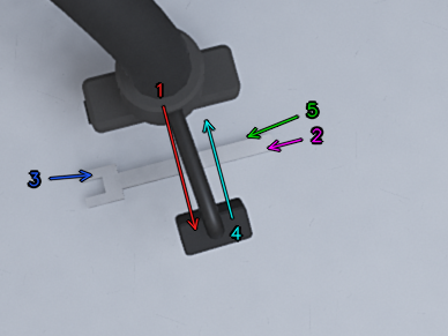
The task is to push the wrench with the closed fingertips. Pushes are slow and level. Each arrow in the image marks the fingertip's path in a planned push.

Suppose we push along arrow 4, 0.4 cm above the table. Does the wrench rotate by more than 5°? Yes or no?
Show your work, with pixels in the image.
The push goes from (232, 218) to (206, 121).
In the image, it goes mostly up.
The center of mass is at (170, 168).
The push's line passes right of the center of mass.
Pushing up, right of the center of mass, turns it counterclockwise.
Answer: Yes
